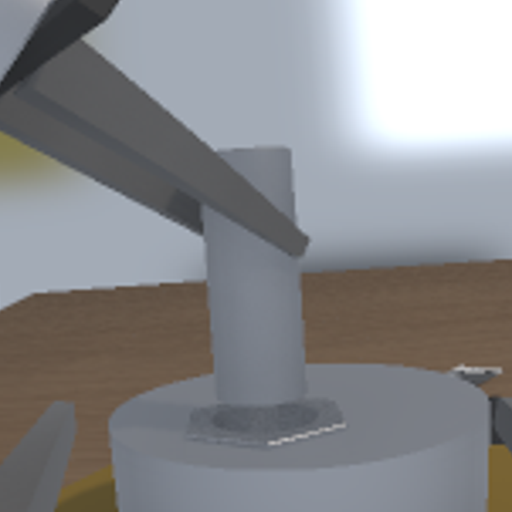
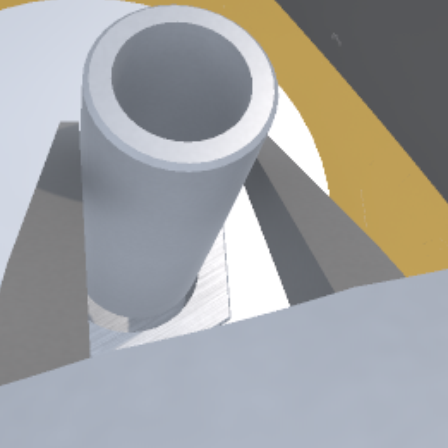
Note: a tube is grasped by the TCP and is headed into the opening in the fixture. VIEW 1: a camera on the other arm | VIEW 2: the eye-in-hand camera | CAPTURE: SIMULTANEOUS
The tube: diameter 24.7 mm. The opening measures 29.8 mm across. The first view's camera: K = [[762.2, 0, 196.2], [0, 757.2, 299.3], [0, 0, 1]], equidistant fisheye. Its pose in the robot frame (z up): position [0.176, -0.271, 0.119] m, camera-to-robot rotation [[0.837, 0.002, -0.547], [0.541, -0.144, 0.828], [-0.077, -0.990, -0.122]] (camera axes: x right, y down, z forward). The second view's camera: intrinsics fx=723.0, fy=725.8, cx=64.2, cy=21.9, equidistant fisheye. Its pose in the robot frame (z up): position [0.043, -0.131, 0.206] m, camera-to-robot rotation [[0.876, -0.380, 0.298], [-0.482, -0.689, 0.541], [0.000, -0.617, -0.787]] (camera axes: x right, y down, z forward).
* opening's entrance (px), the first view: (265, 416)
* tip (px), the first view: (261, 394)
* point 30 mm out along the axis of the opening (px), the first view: (258, 309)
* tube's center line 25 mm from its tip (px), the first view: (255, 303)
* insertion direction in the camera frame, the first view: [0.08, 0.99, 0.12]
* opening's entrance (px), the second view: (129, 264)
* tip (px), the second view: (136, 259)
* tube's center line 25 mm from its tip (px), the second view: (149, 211)
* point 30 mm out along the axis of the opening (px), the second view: (142, 208)
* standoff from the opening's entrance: 6.9 mm
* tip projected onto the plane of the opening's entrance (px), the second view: (133, 270)
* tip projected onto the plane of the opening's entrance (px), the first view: (262, 418)
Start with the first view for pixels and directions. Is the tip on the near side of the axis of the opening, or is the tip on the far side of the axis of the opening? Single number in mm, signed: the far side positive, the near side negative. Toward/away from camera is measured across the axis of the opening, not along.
-1.5
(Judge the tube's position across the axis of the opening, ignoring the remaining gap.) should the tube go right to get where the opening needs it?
yes
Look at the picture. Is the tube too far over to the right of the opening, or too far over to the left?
left
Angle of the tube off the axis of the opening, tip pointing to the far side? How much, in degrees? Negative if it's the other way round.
0
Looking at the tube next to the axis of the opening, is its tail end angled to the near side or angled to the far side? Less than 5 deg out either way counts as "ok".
ok
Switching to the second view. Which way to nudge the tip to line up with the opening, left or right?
left
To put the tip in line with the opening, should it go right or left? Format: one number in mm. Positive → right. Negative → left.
-1.2
